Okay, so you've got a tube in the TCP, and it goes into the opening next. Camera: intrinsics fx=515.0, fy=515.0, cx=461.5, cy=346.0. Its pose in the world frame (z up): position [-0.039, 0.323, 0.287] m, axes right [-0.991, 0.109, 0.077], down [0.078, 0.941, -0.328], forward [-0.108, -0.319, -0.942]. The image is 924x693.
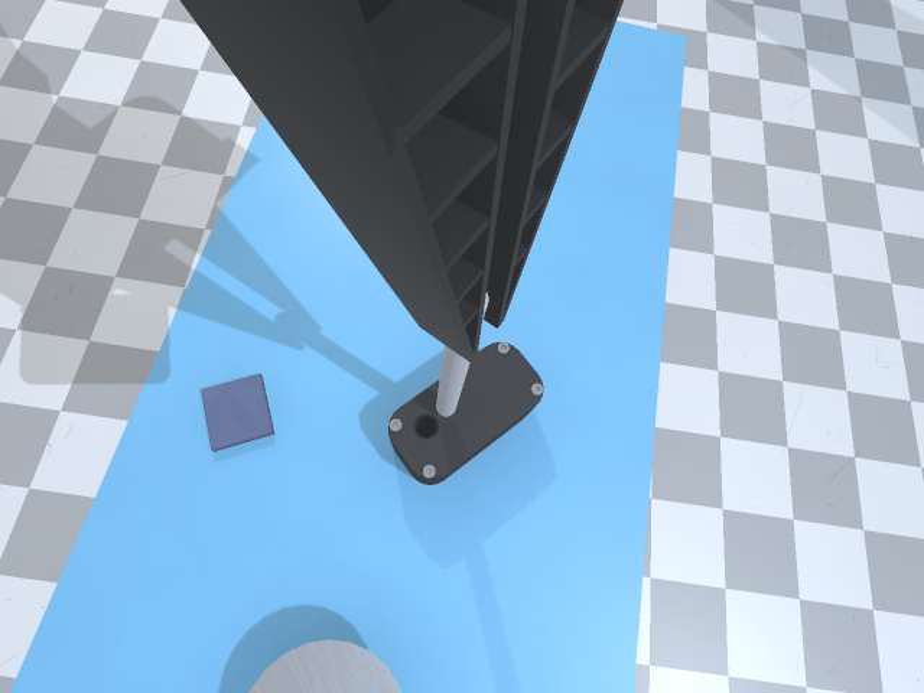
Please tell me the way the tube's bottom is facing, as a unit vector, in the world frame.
[0.00, 0.00, -1.00]
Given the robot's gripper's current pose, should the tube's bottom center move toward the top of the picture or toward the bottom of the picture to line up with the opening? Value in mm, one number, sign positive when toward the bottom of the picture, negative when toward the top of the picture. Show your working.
Bottom at x=446, y=406, opening at x=426, y=426
Gap along the axis ≈ 7.3 mm
Pushed straight in, it lands at x=445, y=410
Its miss has a component of 16.0 px toward the top of the picture
Scale that way ≈ 2.3 px/mm
Offset = 16.0 / 2.3 = 7.0 mm
Answer: 7.0
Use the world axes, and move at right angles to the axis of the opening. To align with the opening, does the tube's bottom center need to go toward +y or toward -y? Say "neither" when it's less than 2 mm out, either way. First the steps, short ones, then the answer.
Move to the right ≈ -8.0 mm, along [-0.99, 0.11, 0.00]
Move toward the bottom of the picture ≈ 6.9 mm, along [0.11, 0.99, 0.00]
y: -8.0 × 0.11 + 6.9 × 0.99 = 6.0 mm
Answer: +y
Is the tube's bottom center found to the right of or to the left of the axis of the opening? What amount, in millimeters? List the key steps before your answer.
Bottom at x=446, y=406, opening at x=426, y=426
Gap along the axis ≈ 7.3 mm
Pushed straight in, it lands at x=445, y=410
Its miss has a component of 18.7 px to the right
Scale that way ≈ 2.33 px/mm
Offset = 18.7 / 2.33 = 8.0 mm
Answer: Right, 8.0 mm
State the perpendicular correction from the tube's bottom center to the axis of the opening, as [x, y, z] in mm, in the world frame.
[8.7, 6.0, 0.0]
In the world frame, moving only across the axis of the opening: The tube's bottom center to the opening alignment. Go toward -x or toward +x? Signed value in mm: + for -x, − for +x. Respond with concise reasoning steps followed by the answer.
Move to the right ≈ -8.0 mm, along [-0.99, 0.11, 0.00]
Move toward the bottom of the picture ≈ 6.9 mm, along [0.11, 0.99, 0.00]
x: -8.0 × -0.99 + 6.9 × 0.11 = 8.7 mm
Answer: -8.7
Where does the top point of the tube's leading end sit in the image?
x=446, y=397
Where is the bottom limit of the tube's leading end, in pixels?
x=445, y=416
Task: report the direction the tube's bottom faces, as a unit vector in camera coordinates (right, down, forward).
[-0.08, 0.33, 0.94]
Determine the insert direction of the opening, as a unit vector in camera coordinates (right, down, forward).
[-0.08, 0.33, 0.94]
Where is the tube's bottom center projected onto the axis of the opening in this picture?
x=426, y=422
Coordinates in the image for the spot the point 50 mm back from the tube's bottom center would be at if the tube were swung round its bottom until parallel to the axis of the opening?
x=453, y=373
